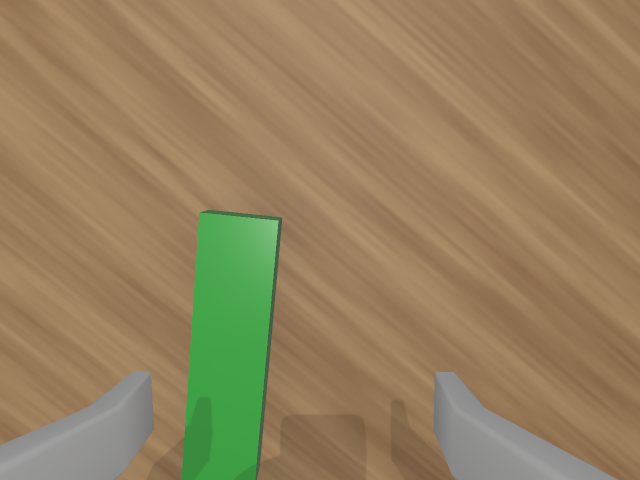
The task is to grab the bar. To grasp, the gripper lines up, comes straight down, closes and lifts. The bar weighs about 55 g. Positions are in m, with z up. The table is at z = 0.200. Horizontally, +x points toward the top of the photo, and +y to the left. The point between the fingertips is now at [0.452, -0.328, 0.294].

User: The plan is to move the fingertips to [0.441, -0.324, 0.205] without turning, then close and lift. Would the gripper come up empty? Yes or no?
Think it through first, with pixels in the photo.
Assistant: Open fingertips: [219, 328] and [380, 328]
Their height above the table: 0.005 m
Way in: a finger hits the bar at [203, 317].
Answer: Yes
